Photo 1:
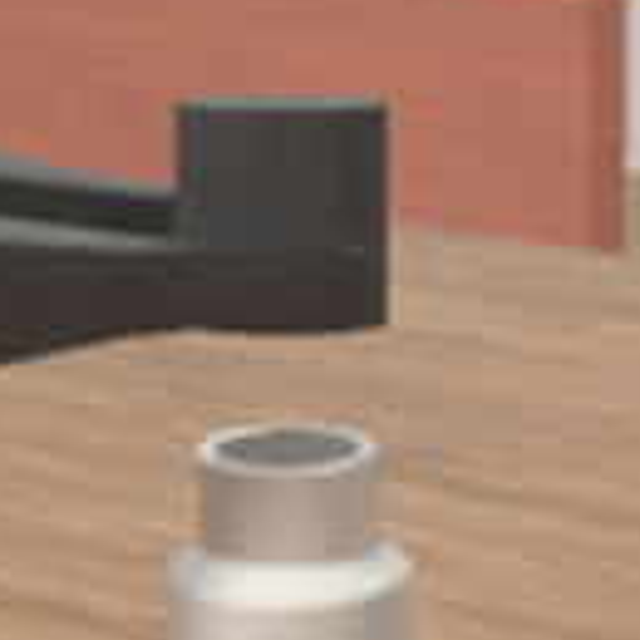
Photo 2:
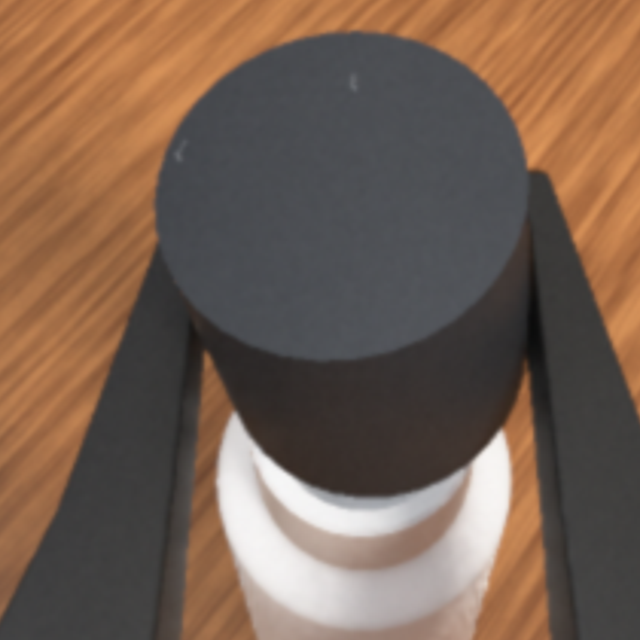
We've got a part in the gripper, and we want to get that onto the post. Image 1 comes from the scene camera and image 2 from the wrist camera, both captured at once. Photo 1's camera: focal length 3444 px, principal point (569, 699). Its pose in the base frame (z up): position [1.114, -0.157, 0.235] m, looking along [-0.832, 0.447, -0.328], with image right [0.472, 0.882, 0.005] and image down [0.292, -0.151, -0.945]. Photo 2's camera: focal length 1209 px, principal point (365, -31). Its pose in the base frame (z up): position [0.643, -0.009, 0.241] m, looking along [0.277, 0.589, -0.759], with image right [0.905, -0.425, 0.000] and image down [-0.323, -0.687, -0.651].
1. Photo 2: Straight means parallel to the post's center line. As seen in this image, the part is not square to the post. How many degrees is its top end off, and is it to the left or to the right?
6 degrees, to the left
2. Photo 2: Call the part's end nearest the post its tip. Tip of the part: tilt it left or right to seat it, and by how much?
Left by 6°
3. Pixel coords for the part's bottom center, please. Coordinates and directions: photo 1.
(283, 323)
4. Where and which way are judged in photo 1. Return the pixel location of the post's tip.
(287, 447)
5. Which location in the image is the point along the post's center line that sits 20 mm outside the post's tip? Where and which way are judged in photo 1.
(284, 313)
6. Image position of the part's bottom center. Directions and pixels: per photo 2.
(374, 342)
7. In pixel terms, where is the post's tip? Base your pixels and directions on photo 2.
(363, 411)
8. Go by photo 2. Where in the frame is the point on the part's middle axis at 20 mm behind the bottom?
(354, 247)
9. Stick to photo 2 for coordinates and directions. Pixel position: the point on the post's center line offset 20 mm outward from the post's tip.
(363, 336)
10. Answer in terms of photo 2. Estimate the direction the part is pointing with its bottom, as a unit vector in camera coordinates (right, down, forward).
[0.10, 0.65, 0.75]
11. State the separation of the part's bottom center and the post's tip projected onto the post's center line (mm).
18.8
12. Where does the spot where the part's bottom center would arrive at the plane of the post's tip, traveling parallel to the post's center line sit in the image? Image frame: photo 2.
(373, 411)
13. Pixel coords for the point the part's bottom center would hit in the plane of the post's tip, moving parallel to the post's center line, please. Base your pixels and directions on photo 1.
(286, 449)
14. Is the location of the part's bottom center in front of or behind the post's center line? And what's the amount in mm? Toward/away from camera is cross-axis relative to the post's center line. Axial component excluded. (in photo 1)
1.1 mm in front
